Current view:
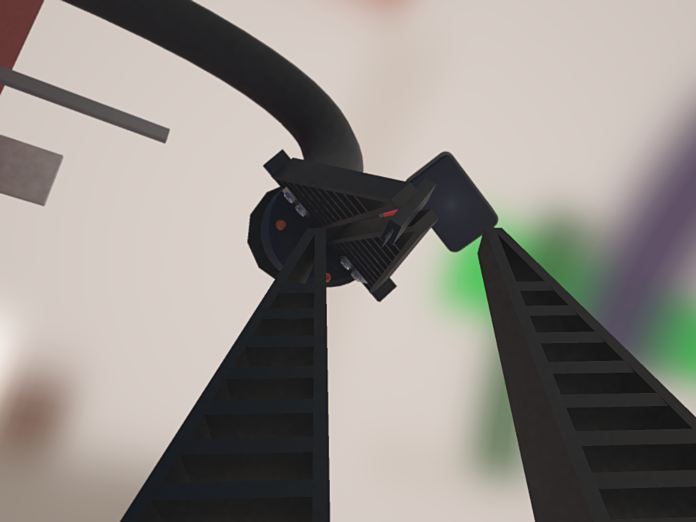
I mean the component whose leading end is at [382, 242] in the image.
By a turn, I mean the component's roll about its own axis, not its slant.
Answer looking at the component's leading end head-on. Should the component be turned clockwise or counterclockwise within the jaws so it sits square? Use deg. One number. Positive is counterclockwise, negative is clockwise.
-25
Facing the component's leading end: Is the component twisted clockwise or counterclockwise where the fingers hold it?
Counterclockwise
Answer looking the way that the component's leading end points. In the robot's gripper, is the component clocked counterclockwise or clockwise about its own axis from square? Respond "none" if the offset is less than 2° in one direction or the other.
Clockwise
